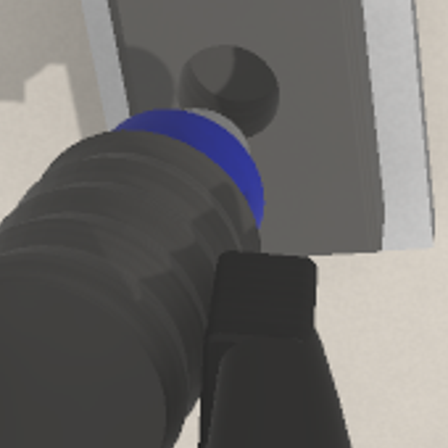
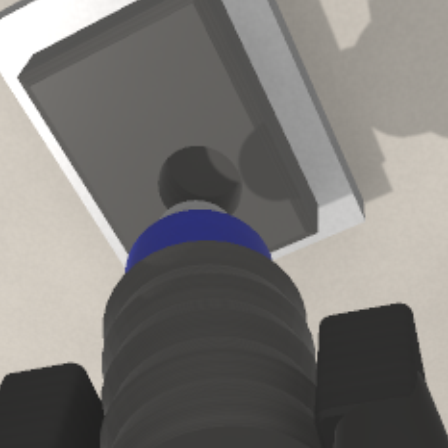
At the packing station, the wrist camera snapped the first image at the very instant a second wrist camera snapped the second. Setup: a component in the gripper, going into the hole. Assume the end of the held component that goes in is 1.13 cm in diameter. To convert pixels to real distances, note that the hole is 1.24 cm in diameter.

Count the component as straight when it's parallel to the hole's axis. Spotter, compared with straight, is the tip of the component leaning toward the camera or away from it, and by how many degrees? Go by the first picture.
Away from the camera, 2.7°
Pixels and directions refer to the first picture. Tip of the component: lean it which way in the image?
Left
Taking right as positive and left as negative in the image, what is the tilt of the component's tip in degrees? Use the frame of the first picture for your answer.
8.0°
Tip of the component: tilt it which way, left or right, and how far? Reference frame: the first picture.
8.0° to the left
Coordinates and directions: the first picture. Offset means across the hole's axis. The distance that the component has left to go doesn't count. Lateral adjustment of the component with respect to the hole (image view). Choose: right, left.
Right
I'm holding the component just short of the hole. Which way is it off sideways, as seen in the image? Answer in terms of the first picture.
Left.
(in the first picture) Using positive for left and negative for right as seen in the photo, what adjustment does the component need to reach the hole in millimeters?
-1 mm
